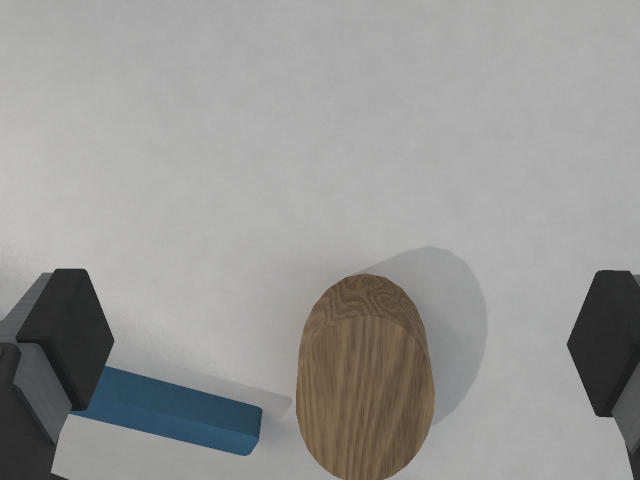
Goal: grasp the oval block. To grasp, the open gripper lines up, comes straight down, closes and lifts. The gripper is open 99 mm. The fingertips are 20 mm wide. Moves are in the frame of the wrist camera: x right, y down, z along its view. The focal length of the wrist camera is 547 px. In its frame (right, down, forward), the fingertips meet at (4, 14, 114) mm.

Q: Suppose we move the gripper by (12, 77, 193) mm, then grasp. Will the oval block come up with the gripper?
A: Yes

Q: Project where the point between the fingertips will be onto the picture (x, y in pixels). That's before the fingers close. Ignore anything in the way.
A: (347, 402)
